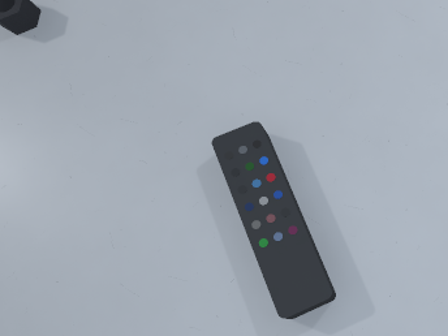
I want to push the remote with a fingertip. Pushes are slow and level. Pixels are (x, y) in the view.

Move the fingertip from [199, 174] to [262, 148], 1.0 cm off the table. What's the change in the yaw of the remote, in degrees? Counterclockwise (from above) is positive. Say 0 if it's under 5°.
-26
